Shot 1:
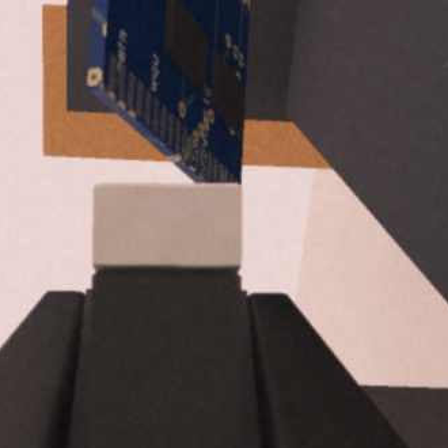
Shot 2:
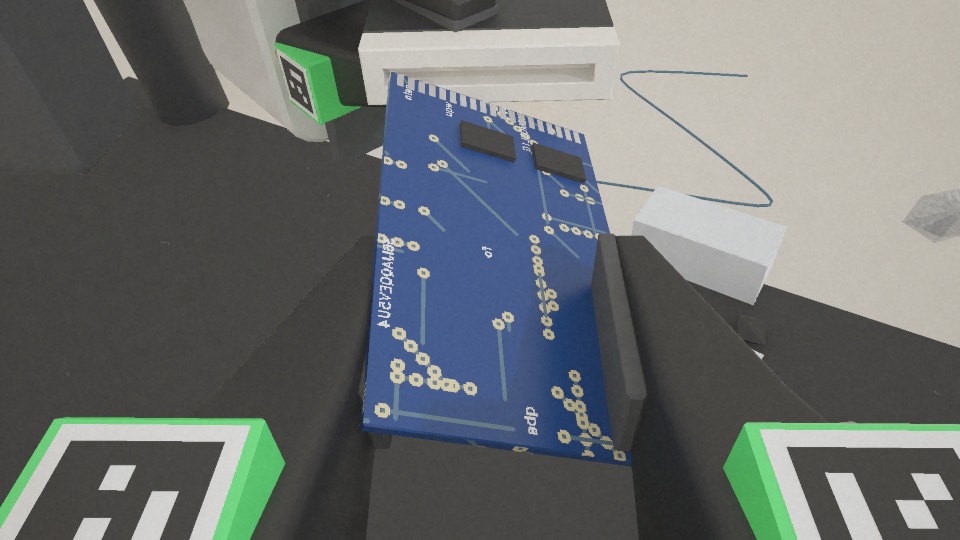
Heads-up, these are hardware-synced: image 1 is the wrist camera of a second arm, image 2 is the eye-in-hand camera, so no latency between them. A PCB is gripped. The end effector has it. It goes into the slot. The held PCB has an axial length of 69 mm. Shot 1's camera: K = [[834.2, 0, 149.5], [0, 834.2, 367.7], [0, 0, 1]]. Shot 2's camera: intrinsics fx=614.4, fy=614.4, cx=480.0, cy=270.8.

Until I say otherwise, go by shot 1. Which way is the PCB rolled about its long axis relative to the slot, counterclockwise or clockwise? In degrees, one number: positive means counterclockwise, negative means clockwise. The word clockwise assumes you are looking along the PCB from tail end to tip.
-24
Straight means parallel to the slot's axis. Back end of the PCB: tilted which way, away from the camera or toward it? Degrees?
Away from the camera, 3°
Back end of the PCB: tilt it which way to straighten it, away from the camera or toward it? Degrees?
Toward the camera, 3°
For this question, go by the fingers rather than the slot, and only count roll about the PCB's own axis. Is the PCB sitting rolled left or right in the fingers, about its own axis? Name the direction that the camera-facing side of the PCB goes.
Left
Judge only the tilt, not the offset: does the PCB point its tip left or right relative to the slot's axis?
Left
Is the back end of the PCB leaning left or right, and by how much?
Right, 3°
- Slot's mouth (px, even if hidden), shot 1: (167, 245)
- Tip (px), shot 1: (177, 162)
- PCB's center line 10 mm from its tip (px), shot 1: (182, 79)
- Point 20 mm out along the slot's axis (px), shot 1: (169, 73)
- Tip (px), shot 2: (491, 107)
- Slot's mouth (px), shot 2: (488, 76)
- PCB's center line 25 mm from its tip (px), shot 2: (500, 195)
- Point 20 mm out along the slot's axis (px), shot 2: (490, 133)
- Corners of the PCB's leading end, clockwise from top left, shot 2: (391, 70), (583, 133), (579, 139), (389, 78)
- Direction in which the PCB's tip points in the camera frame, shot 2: [-0.05, -0.76, 0.65]
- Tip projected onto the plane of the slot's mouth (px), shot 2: (490, 81)
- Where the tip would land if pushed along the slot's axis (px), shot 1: (176, 246)
